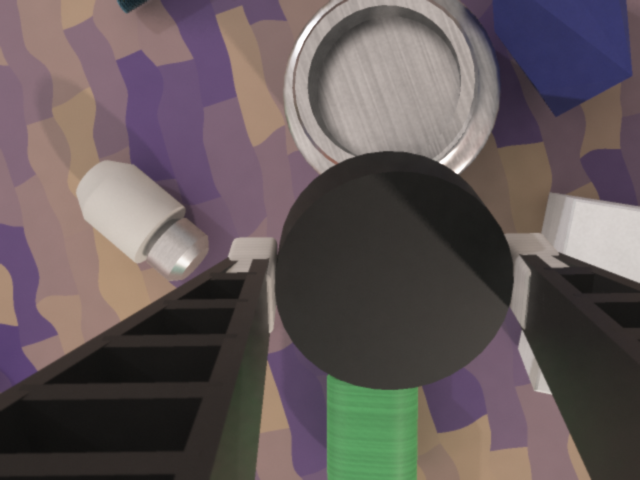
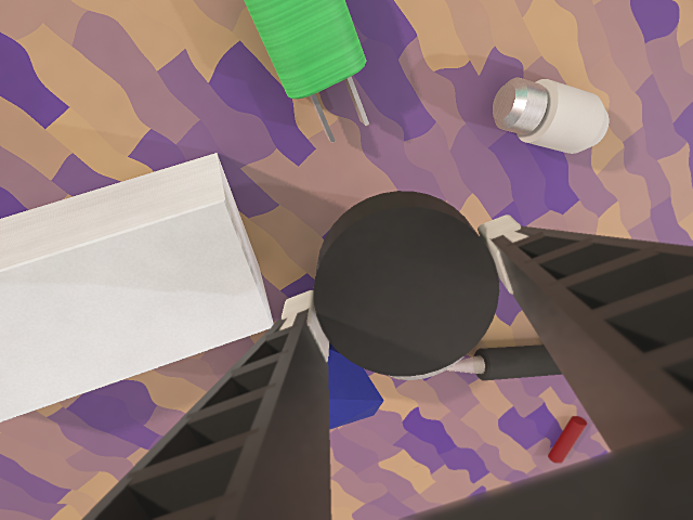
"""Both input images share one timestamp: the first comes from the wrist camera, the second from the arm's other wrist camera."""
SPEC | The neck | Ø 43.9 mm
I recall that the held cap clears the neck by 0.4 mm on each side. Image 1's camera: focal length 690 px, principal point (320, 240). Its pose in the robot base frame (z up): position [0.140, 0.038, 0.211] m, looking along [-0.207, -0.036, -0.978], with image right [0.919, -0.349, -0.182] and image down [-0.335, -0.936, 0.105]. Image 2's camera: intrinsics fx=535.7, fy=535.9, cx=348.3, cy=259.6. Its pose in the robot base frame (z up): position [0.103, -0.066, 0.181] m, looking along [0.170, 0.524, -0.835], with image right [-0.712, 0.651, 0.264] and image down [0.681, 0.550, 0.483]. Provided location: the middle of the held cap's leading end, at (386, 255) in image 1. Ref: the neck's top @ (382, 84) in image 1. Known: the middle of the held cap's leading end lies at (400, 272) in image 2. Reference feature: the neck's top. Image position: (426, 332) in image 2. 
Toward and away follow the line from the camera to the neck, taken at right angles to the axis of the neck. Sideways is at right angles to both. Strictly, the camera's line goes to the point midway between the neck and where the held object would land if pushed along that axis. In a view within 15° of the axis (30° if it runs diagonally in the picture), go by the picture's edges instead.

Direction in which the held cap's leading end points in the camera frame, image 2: [0.00, -0.35, 0.94]

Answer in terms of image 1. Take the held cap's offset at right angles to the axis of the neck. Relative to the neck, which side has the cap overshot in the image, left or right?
Right

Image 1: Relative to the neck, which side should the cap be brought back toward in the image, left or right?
Left
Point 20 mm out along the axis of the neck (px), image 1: (373, 73)

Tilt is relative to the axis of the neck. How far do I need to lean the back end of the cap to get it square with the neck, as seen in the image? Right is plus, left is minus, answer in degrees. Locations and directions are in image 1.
-10°

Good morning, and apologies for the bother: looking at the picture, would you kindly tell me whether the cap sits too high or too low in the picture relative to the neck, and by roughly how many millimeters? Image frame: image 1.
Too low, by 38.7 mm

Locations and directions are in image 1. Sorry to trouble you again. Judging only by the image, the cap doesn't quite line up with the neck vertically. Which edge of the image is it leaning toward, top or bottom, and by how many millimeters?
Bottom, 38.7 mm
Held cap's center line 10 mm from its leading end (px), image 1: (390, 273)
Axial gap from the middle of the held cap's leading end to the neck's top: 13.6 mm
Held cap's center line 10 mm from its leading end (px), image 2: (403, 286)
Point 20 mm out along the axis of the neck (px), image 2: (451, 370)
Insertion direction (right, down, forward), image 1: [0.18, -0.11, 0.98]

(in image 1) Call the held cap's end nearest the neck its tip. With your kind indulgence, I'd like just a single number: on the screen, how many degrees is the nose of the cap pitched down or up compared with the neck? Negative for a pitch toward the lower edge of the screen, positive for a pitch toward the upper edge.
+14°

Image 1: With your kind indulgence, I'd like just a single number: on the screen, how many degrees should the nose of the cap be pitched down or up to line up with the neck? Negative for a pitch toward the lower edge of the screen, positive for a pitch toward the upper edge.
-14°
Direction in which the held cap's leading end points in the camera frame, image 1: [0.00, -0.35, 0.94]
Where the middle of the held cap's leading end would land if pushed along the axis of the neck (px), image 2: (384, 249)
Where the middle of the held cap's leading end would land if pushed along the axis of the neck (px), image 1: (391, 248)
